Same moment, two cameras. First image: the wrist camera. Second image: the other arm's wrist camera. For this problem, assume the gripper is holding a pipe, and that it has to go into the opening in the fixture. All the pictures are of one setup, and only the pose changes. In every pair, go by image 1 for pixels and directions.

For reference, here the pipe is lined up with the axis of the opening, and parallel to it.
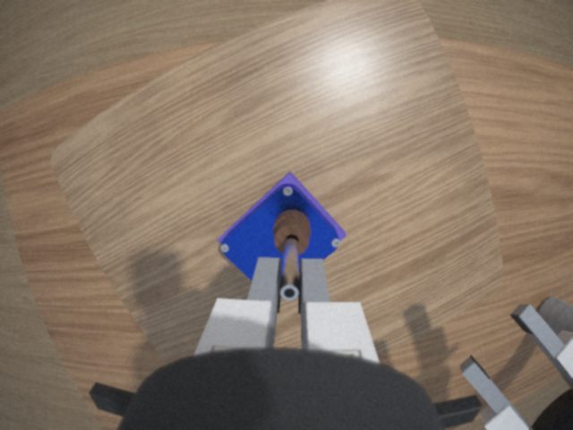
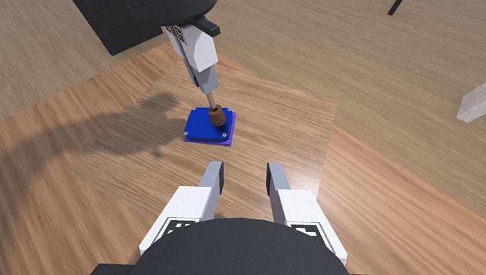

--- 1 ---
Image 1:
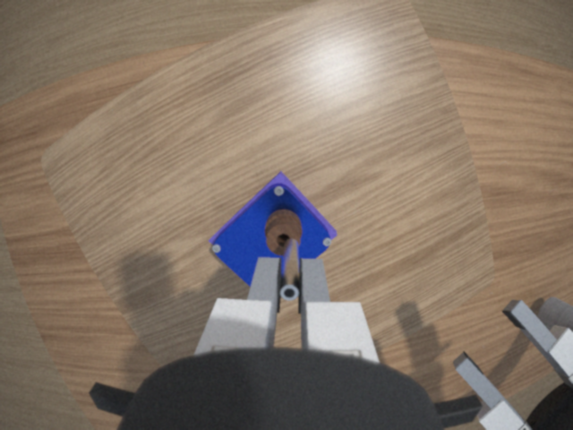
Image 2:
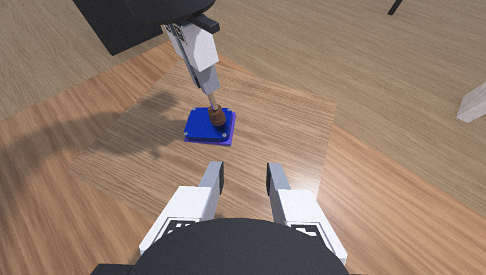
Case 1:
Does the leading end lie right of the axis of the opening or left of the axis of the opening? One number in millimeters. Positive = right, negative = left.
5.3
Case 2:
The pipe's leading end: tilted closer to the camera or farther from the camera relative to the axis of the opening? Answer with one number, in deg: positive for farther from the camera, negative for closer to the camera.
0
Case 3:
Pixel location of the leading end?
(291, 245)
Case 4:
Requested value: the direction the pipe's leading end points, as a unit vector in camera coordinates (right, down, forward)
[0.03, -0.30, 0.95]
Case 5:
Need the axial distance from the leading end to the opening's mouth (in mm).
7.8

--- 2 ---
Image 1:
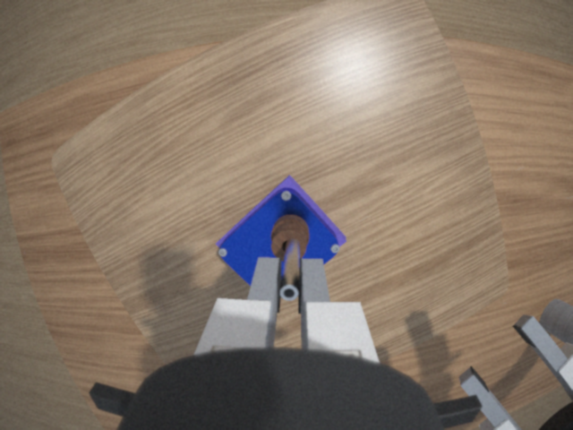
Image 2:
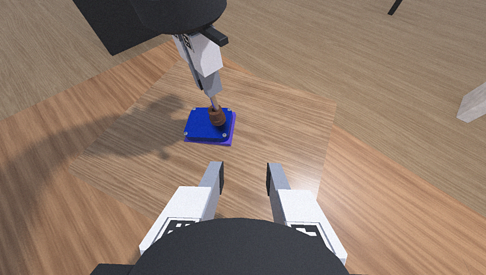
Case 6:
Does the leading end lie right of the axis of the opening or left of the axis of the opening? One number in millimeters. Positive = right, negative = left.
2.7
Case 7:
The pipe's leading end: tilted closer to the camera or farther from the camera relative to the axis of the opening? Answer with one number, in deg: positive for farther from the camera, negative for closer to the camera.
0
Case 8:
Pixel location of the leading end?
(293, 244)
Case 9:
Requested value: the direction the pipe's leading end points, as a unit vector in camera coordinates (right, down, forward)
[0.05, -0.30, 0.95]
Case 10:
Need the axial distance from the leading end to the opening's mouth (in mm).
1.9

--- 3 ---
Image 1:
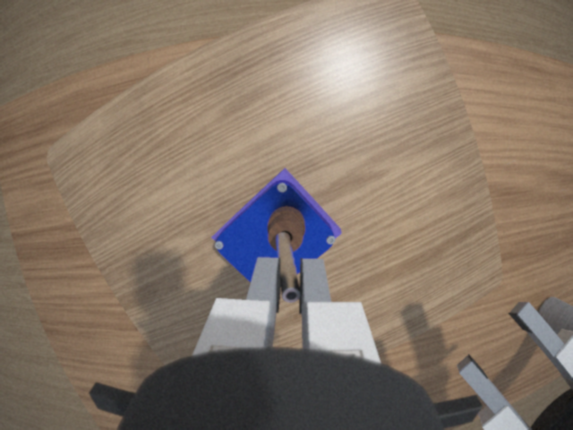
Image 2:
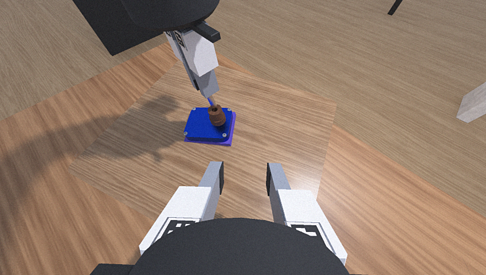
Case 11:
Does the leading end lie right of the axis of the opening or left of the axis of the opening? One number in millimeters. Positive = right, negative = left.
-1.6
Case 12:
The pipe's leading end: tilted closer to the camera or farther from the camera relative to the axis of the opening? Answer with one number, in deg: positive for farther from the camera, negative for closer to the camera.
-6
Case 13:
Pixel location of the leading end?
(282, 238)
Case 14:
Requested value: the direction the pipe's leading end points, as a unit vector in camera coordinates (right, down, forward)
[-0.08, -0.40, 0.91]
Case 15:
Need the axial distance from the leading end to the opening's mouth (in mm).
6.1

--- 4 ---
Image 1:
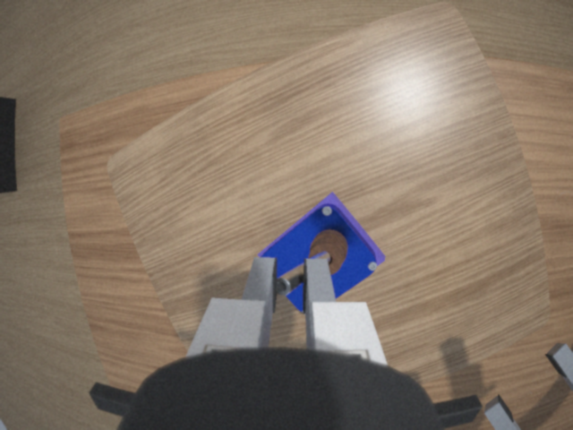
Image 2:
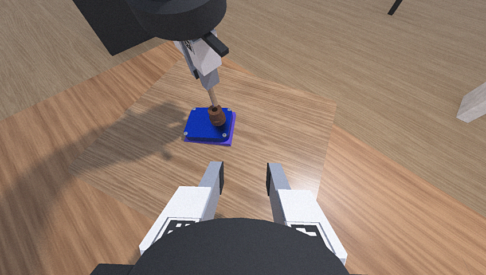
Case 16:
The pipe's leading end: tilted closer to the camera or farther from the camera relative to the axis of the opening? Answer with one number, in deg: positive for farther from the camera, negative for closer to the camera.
1
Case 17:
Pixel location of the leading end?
(323, 258)
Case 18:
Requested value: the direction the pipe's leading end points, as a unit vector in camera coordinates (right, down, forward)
[0.45, -0.11, 0.88]
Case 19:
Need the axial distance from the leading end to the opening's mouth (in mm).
7.5
